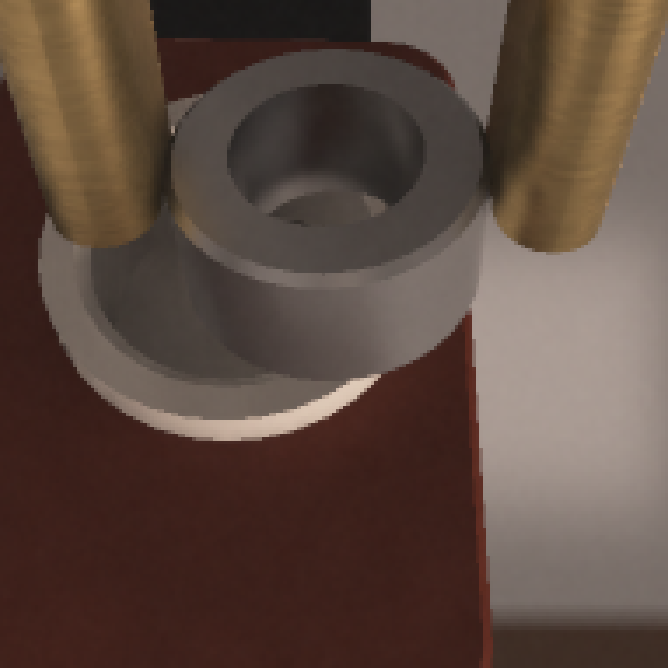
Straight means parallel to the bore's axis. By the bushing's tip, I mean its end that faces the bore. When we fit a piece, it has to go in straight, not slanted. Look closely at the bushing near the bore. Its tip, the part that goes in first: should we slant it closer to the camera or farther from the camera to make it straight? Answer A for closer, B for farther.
B

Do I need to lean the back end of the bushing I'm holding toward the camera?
Yes.

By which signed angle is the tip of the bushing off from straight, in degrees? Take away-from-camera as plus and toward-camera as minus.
-8.2°

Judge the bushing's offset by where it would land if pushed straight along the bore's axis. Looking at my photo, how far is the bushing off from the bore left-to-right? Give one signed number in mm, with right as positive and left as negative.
+13.3 mm

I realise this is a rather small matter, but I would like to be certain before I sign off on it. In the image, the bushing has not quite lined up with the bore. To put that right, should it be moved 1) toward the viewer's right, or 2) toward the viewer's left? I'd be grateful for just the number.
2

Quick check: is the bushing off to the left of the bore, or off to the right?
It's off to the right.

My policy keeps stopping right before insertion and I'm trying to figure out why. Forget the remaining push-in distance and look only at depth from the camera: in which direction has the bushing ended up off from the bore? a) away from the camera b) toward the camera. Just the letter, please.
b

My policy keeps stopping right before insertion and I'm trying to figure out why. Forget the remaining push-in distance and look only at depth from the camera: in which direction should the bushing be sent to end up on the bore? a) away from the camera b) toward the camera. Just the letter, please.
a
